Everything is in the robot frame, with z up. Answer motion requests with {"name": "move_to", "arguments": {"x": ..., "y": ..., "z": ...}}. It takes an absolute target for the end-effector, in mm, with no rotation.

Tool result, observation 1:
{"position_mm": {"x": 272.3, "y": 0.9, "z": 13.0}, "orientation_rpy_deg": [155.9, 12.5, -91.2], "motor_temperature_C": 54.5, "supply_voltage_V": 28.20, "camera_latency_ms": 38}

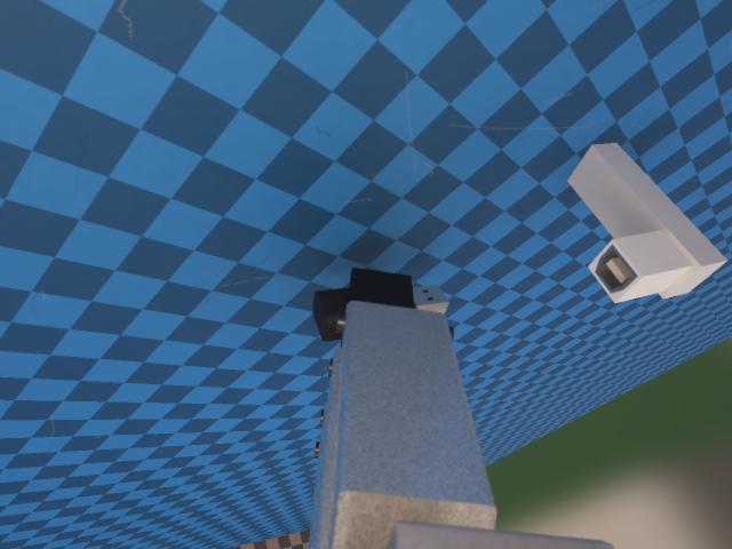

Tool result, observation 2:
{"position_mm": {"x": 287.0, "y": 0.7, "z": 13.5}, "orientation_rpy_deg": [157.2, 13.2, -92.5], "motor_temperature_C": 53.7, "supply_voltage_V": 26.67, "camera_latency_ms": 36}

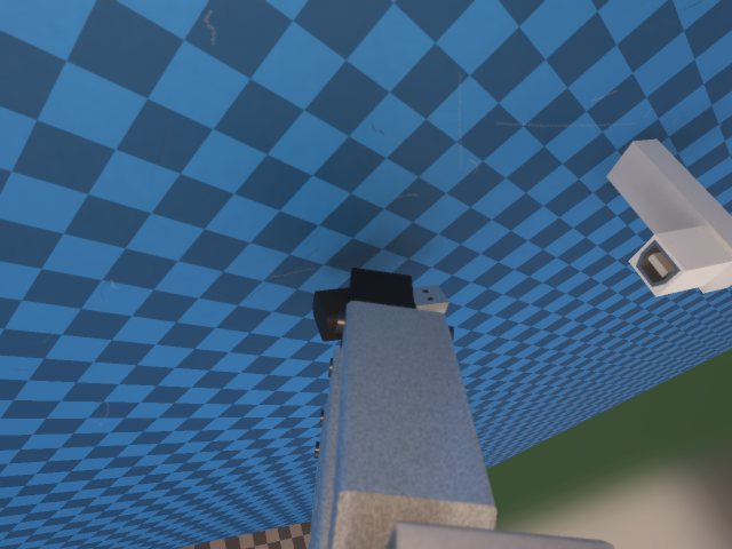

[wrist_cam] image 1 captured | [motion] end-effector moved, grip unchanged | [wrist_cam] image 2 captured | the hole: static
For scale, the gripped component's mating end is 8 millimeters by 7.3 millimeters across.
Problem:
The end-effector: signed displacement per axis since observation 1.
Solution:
{"x": 14.7, "y": -0.2, "z": 0.5}

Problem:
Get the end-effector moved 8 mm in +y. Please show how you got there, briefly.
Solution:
Now at {"x": 287.0, "y": 0.7, "z": 13.5}
Move by {"x": 0.0, "y": 8.0, "z": 0.0}
x: 287.0 + 0.0 = 287.0
y: 0.7 + 8.0 = 8.7
z: 13.5 + 0.0 = 13.5
Answer: {"name": "move_to", "arguments": {"x": 287.0, "y": 8.7, "z": 13.5}}
